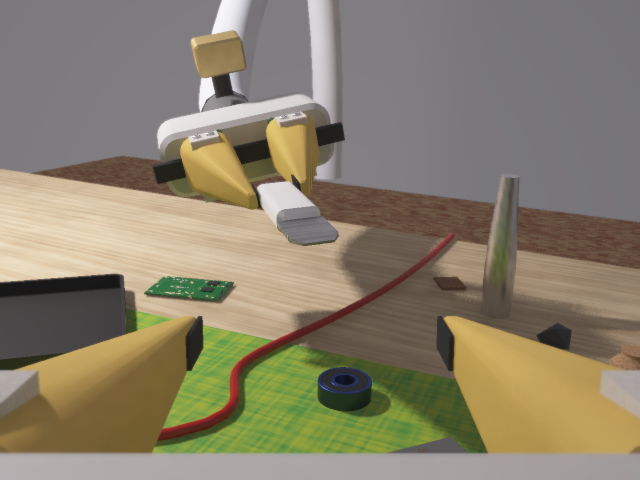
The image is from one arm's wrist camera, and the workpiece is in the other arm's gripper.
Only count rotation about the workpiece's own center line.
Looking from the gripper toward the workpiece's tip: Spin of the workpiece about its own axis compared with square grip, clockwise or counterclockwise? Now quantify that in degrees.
8° counterclockwise
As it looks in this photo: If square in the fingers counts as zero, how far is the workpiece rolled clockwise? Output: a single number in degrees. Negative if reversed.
8
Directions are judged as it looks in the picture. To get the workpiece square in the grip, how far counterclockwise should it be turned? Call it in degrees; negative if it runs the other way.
8
